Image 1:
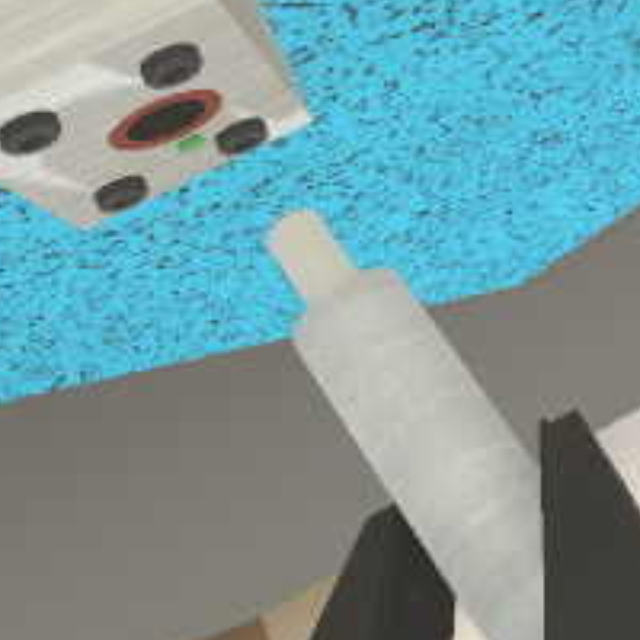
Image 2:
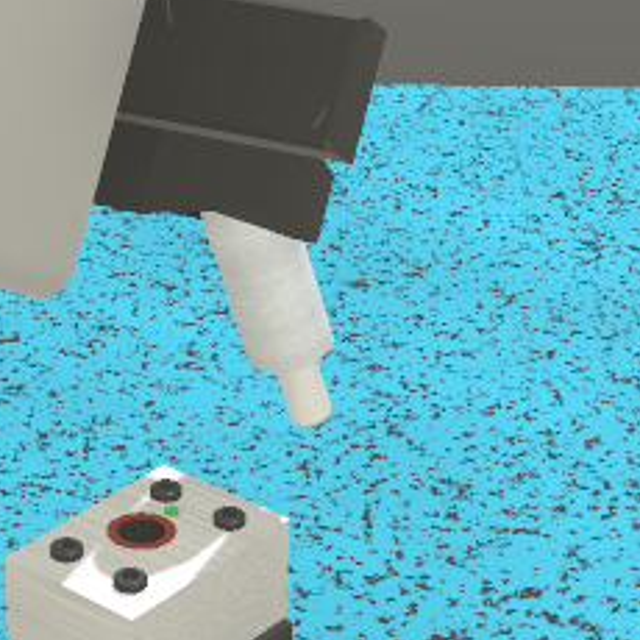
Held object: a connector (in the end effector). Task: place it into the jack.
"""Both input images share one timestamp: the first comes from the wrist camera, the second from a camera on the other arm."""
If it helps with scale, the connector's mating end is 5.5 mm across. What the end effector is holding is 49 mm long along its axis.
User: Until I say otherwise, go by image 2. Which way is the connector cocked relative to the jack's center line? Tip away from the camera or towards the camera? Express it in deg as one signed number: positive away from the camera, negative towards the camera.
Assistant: 3
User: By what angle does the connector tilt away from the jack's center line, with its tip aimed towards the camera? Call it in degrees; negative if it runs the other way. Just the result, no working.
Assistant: -3
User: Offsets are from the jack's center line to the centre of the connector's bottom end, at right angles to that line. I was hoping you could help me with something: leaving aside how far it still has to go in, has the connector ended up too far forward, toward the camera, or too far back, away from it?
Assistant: back
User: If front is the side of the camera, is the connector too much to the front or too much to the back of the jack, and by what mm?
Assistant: Too much to the back, 28.1 mm.
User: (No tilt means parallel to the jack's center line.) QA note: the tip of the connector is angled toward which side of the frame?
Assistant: Right
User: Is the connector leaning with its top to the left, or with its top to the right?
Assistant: Top to the left
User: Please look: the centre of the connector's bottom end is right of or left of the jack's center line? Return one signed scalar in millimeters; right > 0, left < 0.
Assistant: 21.5
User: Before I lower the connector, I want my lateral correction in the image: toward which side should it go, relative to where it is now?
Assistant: The left.
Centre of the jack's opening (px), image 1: (166, 120)
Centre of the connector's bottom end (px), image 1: (288, 223)
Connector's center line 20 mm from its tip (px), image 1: (400, 387)
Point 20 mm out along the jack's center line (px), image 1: (272, 374)
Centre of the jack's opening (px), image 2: (141, 531)
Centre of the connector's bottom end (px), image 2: (313, 418)
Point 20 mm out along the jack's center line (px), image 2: (140, 386)
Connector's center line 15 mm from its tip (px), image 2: (282, 323)
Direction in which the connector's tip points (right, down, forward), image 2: [0.32, 0.84, 0.44]
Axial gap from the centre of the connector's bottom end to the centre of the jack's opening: 0.7 mm
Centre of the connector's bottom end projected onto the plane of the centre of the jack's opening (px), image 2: (312, 423)
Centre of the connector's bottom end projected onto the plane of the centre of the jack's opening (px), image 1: (285, 216)
